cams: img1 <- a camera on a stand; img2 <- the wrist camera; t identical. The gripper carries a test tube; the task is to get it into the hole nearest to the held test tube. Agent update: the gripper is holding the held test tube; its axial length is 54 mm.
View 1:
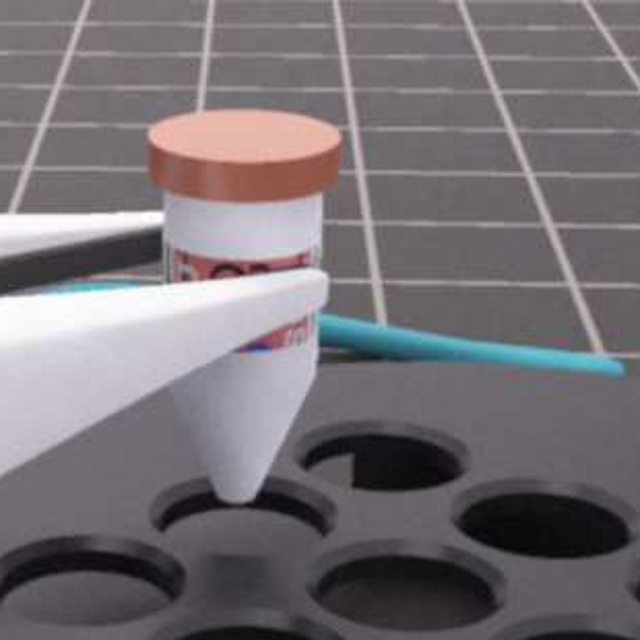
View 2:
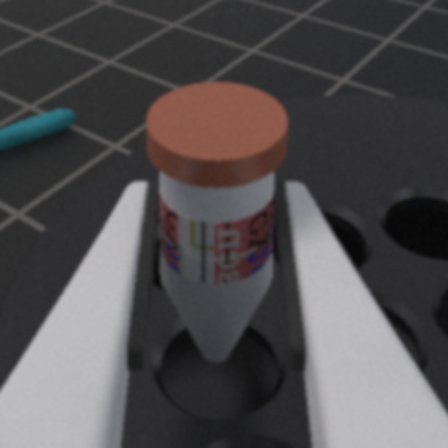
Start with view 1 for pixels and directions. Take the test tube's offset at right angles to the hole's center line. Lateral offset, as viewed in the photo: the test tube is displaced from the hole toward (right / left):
Left
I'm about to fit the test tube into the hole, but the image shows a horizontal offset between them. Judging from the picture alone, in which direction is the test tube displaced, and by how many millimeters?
Left, 1 mm.
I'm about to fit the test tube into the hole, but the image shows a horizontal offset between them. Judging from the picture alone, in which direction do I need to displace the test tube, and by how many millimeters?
Right, 1 mm.
